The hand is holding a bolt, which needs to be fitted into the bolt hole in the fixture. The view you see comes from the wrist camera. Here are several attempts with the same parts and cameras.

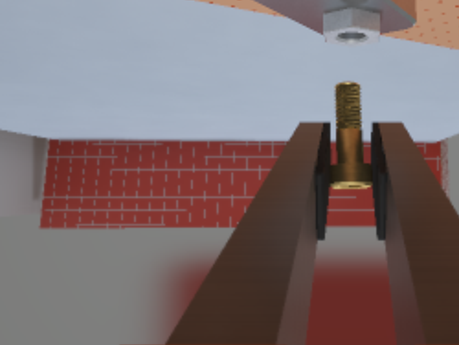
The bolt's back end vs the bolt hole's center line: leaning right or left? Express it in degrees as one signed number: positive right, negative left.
+2.0
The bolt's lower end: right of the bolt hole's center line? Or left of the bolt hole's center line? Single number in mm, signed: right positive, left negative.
-1.3
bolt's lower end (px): (347, 85)
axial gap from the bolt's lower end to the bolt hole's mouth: 16.1 mm

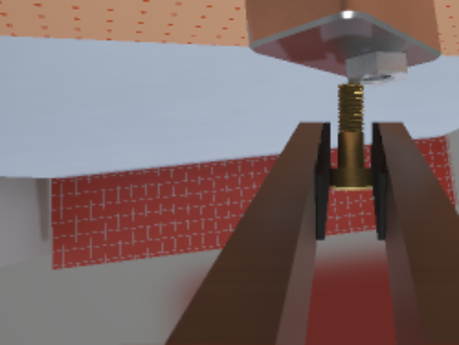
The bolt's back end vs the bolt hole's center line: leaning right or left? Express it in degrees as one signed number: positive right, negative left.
-6.5
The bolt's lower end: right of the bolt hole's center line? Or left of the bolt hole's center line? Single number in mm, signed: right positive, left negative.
-7.9
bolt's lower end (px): (351, 85)
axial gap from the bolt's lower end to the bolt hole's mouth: 0.8 mm
